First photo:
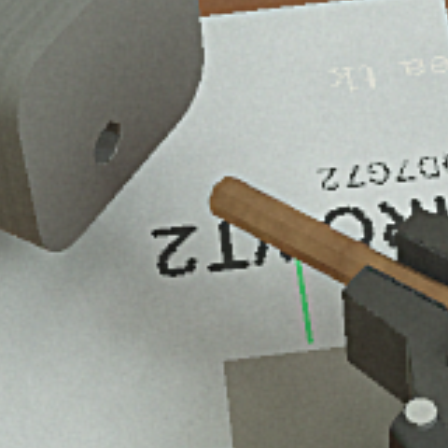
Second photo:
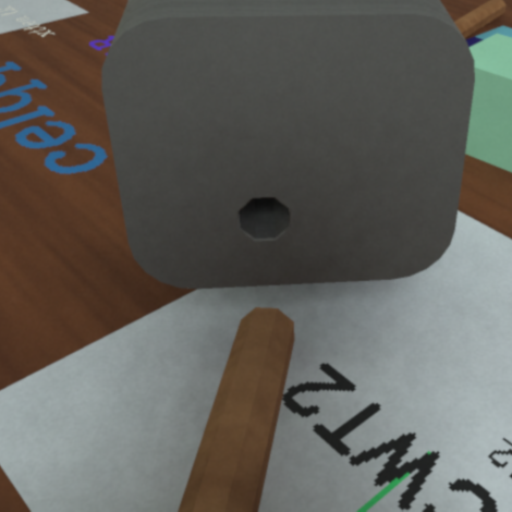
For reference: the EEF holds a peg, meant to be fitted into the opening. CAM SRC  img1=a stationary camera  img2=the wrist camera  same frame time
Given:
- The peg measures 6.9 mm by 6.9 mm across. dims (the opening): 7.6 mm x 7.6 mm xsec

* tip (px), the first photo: (222, 194)
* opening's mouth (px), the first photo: (107, 143)
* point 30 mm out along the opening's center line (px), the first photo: (254, 204)
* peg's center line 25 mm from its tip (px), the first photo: (332, 253)
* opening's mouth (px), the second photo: (264, 219)
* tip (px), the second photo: (268, 328)
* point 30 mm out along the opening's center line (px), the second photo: (269, 359)
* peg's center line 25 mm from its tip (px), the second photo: (228, 476)
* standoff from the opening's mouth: 23 mm
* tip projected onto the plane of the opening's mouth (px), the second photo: (264, 225)
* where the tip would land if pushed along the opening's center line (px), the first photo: (108, 147)
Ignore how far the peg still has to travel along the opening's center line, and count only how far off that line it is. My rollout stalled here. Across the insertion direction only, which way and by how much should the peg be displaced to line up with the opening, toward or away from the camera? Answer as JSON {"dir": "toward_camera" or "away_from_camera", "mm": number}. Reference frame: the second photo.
{"dir": "toward_camera", "mm": 1}
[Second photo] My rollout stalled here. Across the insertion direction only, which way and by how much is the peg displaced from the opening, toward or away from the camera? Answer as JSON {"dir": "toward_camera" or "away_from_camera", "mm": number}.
{"dir": "away_from_camera", "mm": 1}
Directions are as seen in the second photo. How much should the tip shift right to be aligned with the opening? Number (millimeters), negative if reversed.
0
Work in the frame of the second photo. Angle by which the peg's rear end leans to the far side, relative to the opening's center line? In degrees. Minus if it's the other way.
-7
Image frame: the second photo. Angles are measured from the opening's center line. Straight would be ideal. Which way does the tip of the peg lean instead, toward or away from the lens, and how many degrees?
Away from the lens, 7°
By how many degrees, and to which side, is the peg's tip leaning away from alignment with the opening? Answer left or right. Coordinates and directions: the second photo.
10 degrees, right
